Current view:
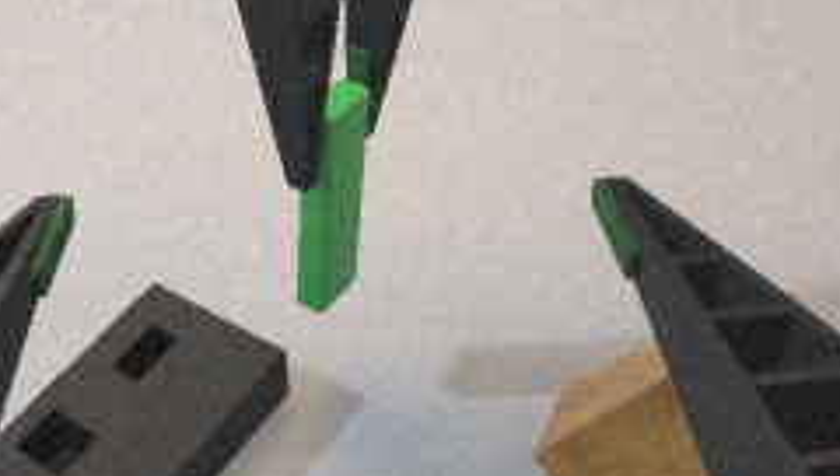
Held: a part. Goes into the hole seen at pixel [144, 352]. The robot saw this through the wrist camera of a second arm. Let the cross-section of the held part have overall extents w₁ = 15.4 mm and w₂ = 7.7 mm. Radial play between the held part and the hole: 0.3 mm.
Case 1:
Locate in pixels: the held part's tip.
(326, 289)

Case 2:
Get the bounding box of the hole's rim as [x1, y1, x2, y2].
[109, 323, 179, 382]

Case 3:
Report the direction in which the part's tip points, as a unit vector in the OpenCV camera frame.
[-0.04, 0.84, 0.54]

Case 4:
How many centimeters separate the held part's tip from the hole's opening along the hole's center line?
1.18 cm

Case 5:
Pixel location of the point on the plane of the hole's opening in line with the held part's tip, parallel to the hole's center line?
(327, 322)

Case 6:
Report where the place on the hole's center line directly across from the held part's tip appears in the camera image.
(137, 320)

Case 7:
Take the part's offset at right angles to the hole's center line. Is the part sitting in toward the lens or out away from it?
out

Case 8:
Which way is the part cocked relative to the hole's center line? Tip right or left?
Left

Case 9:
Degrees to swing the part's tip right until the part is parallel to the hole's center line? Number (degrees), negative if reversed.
4

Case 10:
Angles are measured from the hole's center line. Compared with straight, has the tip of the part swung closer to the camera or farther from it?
closer

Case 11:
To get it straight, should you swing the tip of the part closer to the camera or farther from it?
farther
